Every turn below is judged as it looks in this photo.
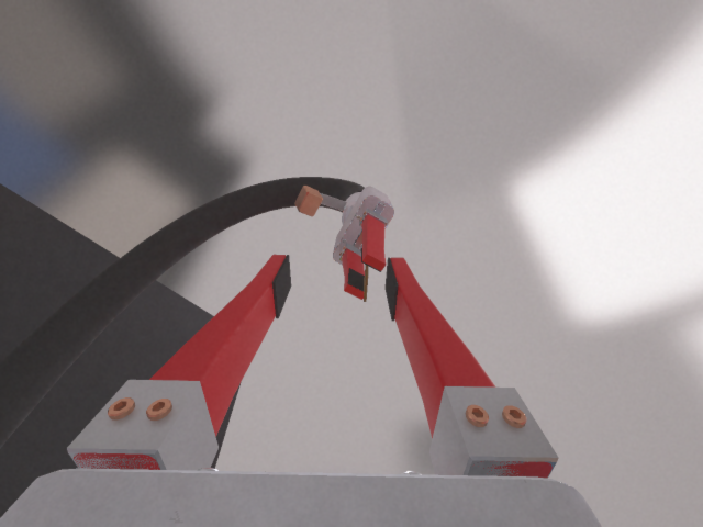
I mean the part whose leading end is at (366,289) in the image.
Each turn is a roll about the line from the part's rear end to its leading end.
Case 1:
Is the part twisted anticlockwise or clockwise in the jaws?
anticlockwise
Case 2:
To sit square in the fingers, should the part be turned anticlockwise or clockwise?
clockwise
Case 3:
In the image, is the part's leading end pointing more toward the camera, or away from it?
toward
